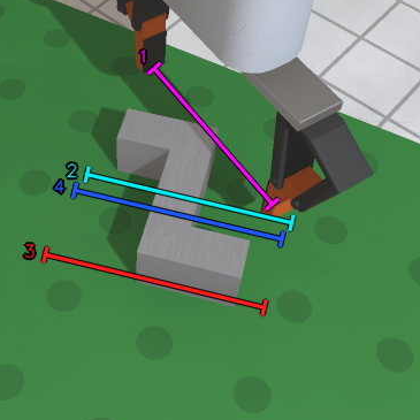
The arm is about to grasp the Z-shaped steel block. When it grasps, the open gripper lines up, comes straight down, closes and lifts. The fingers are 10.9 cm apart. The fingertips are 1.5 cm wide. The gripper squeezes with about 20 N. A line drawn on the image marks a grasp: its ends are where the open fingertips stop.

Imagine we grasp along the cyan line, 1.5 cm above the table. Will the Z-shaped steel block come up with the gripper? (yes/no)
yes
